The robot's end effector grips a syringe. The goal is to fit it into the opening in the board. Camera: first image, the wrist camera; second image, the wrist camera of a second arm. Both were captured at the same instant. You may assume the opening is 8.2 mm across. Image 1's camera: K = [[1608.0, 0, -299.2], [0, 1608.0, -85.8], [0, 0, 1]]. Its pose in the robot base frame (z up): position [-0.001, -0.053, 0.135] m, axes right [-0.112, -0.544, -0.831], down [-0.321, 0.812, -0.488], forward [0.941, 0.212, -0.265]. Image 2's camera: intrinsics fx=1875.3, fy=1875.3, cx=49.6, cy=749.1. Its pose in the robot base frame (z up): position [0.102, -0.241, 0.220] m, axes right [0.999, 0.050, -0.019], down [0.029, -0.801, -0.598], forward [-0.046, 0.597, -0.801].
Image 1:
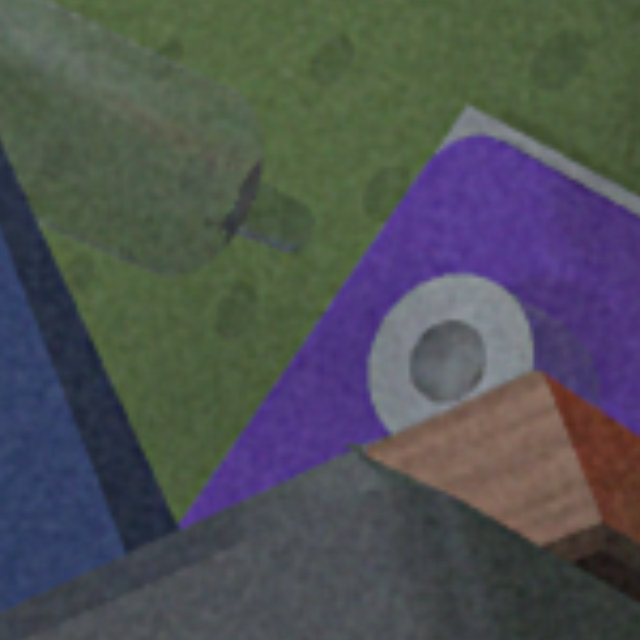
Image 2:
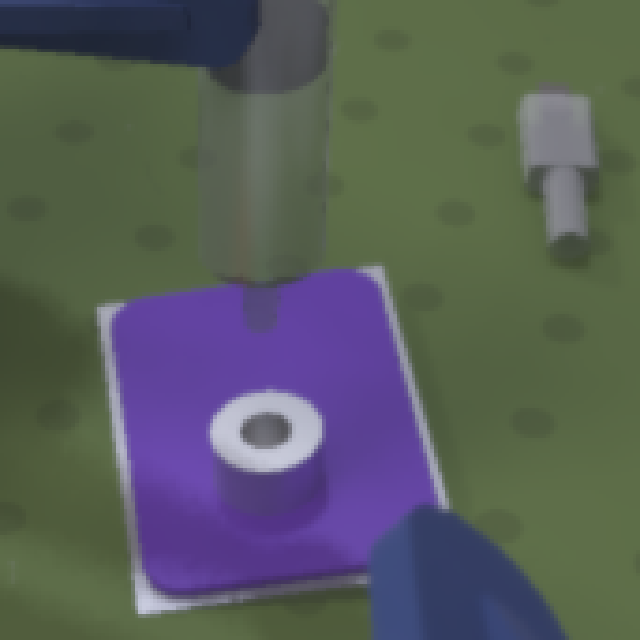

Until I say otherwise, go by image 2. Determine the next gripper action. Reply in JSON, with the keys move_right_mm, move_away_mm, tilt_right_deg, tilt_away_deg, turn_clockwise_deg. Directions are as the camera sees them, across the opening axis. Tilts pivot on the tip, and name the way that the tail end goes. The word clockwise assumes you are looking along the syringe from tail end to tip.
{"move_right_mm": 0.2, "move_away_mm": 3.8, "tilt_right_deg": -3, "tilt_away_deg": -5, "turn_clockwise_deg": 0}
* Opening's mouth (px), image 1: (447, 361)
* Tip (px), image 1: (295, 228)
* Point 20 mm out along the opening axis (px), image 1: (305, 281)
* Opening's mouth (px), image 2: (266, 430)
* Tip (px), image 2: (260, 323)
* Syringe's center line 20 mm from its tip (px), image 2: (262, 201)
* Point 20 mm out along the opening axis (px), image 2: (262, 332)
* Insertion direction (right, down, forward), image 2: [0.12, 0.59, 0.80]
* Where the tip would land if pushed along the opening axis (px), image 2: (265, 448)
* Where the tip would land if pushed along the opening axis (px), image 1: (474, 332)
